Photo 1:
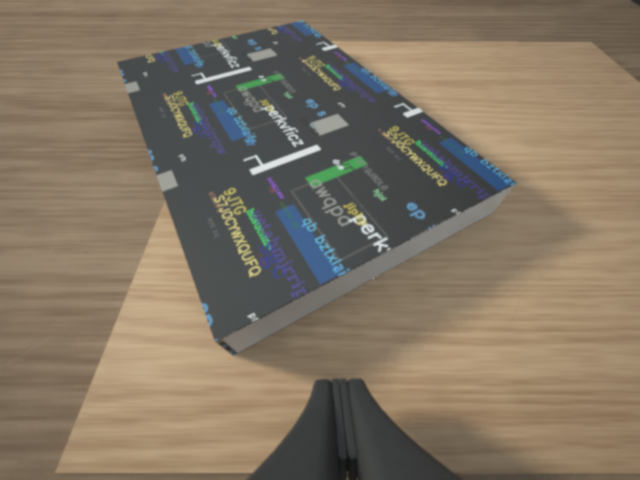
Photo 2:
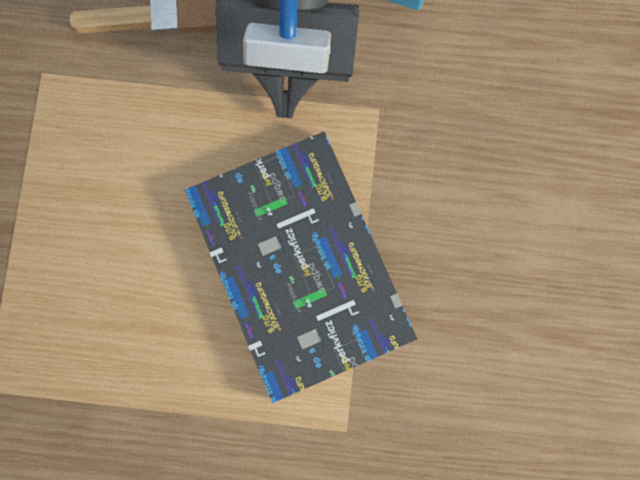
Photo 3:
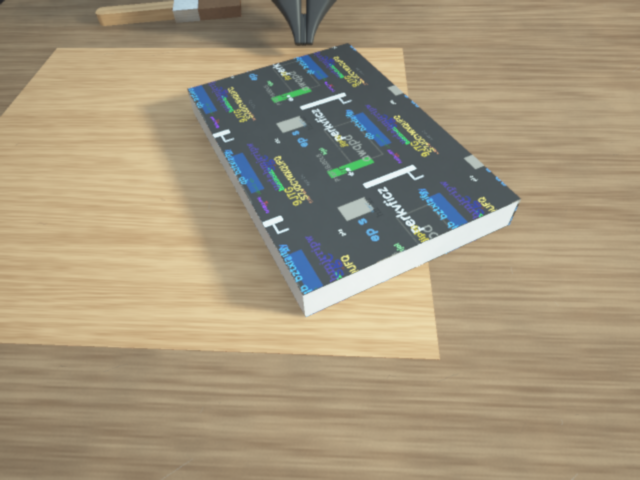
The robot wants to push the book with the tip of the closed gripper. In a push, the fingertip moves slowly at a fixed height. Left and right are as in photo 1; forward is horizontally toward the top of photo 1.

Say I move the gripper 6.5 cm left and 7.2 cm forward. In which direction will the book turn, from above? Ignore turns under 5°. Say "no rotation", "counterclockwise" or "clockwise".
clockwise

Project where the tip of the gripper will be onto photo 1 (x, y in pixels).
(194, 216)

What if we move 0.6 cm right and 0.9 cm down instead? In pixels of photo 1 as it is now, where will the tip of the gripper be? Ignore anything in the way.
(355, 390)
